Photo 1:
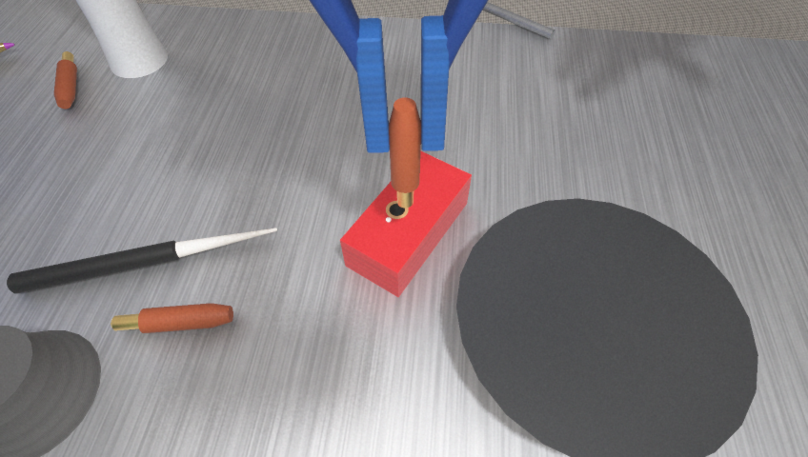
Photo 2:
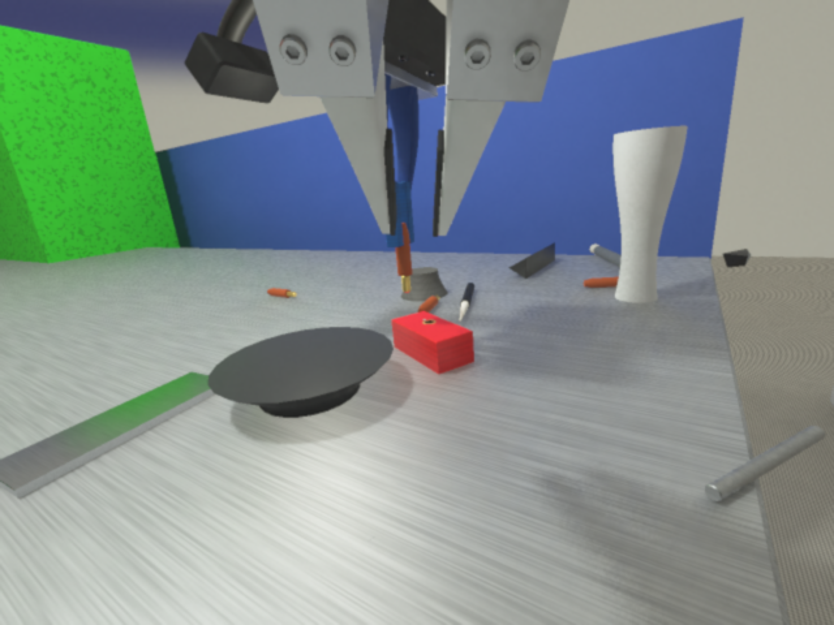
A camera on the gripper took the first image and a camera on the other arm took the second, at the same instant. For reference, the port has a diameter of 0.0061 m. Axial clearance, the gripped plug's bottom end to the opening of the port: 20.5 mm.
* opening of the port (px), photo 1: (397, 209)
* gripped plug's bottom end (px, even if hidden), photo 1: (405, 202)
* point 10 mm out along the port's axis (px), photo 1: (396, 193)
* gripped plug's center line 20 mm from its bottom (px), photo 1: (405, 162)
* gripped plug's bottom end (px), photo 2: (406, 291)
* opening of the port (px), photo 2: (429, 322)
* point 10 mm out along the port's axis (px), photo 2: (428, 307)
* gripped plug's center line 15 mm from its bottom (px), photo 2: (404, 268)
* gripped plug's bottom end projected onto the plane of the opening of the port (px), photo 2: (409, 322)
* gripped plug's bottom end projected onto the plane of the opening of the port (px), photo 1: (405, 236)

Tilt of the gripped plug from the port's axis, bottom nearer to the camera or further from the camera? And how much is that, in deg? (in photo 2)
0°

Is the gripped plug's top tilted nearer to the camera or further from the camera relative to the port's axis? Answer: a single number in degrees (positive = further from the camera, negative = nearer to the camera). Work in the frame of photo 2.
0

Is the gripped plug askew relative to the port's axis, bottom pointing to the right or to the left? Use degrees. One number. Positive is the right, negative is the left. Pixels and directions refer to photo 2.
0

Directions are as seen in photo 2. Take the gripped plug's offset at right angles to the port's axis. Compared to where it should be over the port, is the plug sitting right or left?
left

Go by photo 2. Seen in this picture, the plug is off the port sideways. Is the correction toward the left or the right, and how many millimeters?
Toward the right, 12.4 mm

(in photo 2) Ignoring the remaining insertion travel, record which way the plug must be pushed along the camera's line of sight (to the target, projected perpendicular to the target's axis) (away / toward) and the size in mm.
Toward, 2.7 mm

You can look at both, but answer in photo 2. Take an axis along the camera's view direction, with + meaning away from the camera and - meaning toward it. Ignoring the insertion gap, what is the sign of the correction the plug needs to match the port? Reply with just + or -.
-
